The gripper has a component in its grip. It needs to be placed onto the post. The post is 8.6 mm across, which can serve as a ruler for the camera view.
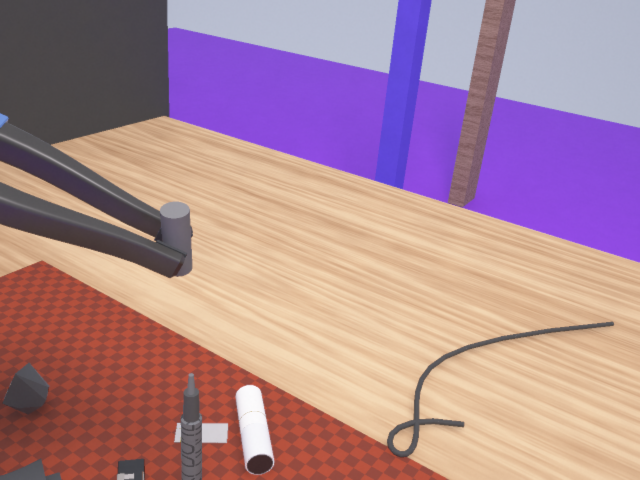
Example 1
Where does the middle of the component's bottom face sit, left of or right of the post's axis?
left
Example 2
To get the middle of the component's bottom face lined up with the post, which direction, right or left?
right
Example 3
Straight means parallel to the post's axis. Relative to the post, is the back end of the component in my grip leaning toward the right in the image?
No
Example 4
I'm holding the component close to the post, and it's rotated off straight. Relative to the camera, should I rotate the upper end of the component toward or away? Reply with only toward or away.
away
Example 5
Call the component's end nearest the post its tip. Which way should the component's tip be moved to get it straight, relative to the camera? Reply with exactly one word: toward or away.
toward
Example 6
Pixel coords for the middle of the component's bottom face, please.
(178, 268)
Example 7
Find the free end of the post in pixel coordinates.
(191, 374)
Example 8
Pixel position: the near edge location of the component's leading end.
(178, 277)
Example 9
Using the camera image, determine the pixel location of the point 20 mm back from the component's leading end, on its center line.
(176, 232)
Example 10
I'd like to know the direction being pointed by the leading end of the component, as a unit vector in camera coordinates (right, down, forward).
[-0.07, 0.79, 0.60]
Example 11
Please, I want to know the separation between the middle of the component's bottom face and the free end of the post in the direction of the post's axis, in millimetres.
62.9
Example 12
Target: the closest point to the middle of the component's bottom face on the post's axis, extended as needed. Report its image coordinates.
(190, 265)
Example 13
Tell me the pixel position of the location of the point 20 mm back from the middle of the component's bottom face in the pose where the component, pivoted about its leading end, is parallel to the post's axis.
(178, 228)
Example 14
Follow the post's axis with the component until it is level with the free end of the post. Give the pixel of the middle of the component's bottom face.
(180, 378)
